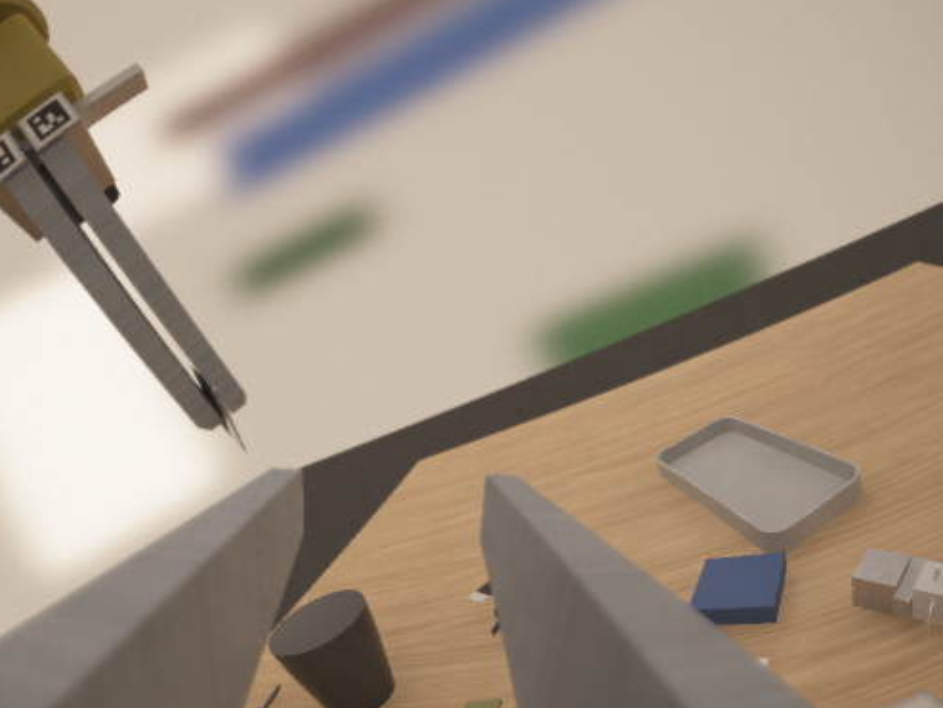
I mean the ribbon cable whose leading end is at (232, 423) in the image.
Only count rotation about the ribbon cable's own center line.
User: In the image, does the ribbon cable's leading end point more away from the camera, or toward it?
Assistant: Toward
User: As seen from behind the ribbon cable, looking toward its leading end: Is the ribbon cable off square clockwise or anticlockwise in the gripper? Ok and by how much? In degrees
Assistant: Anticlockwise, 13 degrees
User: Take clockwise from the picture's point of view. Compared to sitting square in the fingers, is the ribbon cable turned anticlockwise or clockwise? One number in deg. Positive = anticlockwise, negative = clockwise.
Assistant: -13
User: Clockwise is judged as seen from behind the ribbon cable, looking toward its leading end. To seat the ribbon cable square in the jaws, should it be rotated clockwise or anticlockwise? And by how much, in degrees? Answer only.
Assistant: Clockwise, 13 degrees
